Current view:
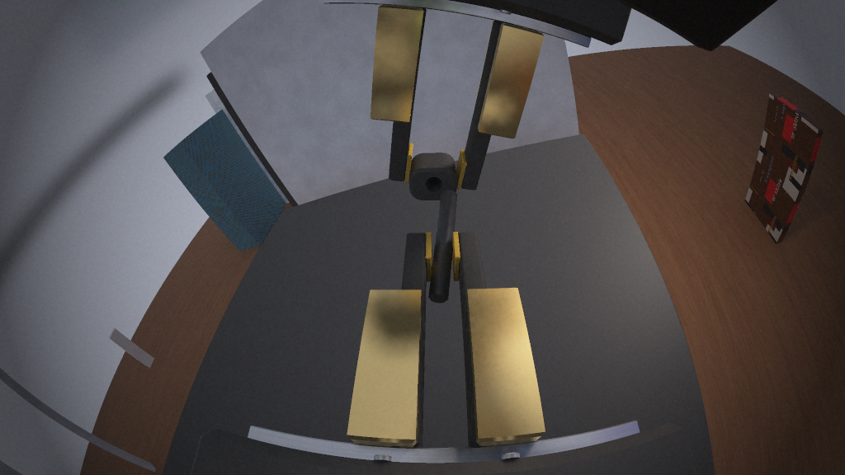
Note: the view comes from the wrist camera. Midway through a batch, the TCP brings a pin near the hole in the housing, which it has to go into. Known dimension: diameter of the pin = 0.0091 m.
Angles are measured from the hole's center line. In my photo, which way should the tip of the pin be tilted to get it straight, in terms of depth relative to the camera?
Away from the camera
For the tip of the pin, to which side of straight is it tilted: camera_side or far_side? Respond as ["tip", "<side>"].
["tip", "camera_side"]
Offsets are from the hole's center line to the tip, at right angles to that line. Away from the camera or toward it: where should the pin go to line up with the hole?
Toward it
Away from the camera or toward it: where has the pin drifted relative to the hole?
Away from it
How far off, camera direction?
1.2 mm too far from the camera.
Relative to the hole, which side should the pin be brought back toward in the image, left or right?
Left
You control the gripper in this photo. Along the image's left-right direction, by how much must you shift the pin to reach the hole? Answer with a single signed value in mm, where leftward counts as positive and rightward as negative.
+8.3 mm
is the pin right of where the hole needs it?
yes
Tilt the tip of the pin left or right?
Left
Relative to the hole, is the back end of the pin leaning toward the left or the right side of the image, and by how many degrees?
Toward the left side, 7 degrees
